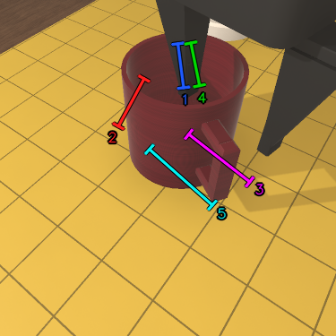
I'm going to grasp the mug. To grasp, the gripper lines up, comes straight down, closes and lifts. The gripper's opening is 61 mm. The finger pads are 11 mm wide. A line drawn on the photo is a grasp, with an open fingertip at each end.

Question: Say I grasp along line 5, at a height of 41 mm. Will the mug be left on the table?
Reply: Yes.
